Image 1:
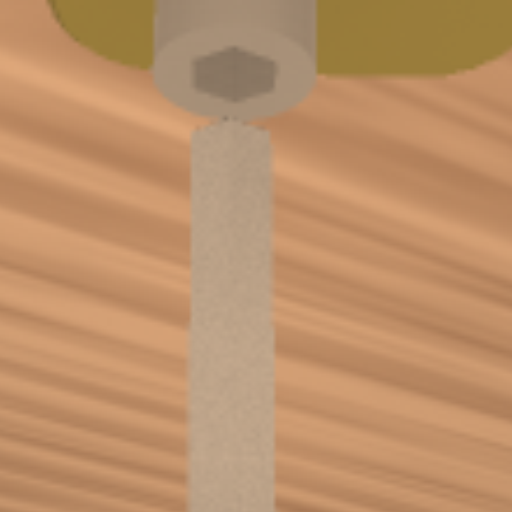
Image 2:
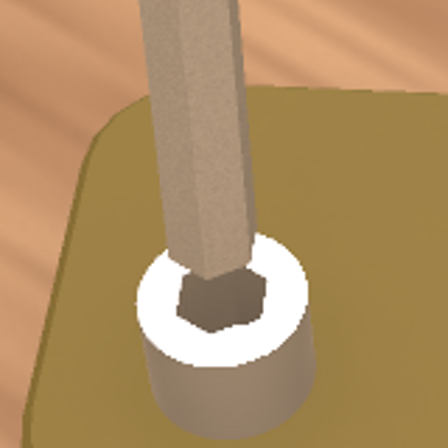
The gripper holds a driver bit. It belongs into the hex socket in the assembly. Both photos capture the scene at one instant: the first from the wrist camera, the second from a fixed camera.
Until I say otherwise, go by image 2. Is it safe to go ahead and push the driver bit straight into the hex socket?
Yes. It's lined up and straight, so push it straight in.
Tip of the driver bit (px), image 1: (231,140)
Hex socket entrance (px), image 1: (234,75)
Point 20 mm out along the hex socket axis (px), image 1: (228,288)
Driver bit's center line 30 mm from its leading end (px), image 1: (231,474)
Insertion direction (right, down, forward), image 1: [0.02, -0.94, 0.33]
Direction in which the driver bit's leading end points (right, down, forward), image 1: [0.00, -0.94, 0.35]
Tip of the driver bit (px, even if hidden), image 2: (213,246)
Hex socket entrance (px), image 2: (222,296)
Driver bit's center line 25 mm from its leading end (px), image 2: (191,27)
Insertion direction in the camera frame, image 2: [0.03, 0.71, 0.71]
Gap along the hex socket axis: 6 mm
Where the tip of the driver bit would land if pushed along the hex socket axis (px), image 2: (221,295)
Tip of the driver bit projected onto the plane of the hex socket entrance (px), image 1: (232,74)
